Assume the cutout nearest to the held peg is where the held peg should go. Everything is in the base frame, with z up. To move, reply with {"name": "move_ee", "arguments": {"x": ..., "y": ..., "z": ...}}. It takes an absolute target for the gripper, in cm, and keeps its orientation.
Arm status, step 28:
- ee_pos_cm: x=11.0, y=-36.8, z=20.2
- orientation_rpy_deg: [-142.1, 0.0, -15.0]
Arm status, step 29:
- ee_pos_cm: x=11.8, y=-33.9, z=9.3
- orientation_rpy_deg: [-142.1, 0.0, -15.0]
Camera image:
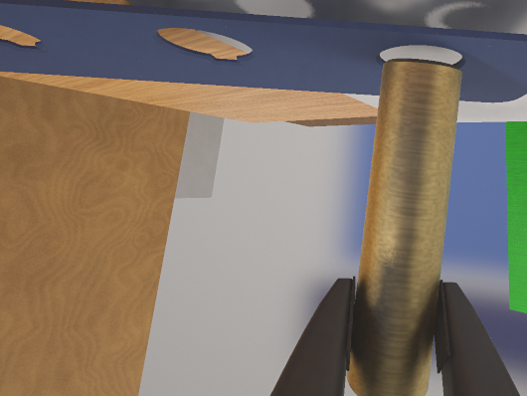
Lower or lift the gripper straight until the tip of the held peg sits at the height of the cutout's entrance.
{"name": "move_ee", "arguments": {"x": 11.8, "y": -33.9, "z": 9.0}}

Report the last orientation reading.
[-142.1, 0.0, -15.0]
